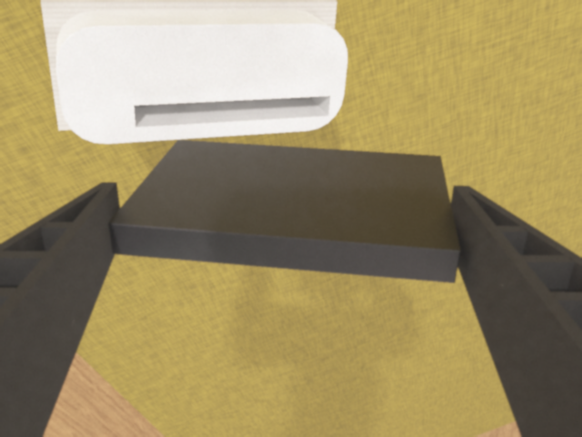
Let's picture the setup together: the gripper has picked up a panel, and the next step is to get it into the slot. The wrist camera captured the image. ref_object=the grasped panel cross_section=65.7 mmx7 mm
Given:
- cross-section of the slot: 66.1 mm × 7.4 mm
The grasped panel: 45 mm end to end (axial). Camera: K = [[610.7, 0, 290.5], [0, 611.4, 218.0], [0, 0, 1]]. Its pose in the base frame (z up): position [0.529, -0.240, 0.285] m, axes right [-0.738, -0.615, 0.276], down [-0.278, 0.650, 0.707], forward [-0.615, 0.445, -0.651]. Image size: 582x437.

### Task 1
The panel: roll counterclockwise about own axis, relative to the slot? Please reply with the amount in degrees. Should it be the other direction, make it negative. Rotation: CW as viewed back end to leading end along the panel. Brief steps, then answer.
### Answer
Across its leading end, its midline runs from [179, 152] to [438, 168]
Matched to the slot, that would run from [178, 146] to [438, 174]
So it's rolled about 3° counterclockwise
Answer: 3
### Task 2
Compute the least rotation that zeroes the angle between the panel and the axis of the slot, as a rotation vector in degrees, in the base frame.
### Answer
[12, -22, -7]
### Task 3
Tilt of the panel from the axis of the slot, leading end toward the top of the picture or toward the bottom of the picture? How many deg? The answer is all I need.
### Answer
3° down
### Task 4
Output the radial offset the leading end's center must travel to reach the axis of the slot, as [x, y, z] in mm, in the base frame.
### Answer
[-0.2, 8.4, 2.1]
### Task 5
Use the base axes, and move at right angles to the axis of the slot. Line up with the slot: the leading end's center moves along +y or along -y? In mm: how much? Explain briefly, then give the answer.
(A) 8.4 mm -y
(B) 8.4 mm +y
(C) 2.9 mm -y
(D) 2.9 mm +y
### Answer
Move right ≈ -4.7 mm, along [-0.82, -0.57, -0.02]
Move toward the bottom of the picture ≈ 7.3 mm, along [-0.55, 0.79, 0.27]
y: -4.7 × -0.57 + 7.3 × 0.79 = 8.4 mm
Answer: B
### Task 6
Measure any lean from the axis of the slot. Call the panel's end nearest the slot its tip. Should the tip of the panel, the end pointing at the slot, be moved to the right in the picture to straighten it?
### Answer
No
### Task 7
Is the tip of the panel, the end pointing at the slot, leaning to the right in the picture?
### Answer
Yes
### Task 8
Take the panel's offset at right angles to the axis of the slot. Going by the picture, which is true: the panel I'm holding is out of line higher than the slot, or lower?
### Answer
higher
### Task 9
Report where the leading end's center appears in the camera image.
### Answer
[305, 160]
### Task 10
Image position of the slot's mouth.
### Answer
[236, 110]
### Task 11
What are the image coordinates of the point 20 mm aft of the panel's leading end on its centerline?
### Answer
[295, 194]
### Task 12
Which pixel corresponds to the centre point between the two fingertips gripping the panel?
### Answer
[285, 209]
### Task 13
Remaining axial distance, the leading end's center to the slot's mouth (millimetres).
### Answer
57.0 mm
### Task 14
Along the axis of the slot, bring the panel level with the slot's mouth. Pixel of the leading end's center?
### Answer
[249, 88]
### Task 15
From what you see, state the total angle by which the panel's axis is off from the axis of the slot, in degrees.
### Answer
26
